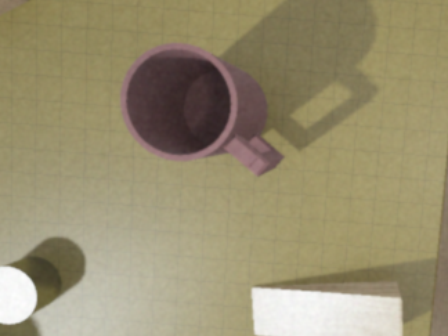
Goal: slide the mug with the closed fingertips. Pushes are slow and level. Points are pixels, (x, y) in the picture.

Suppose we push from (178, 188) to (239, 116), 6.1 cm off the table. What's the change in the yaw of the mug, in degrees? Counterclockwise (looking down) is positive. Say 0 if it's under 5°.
33
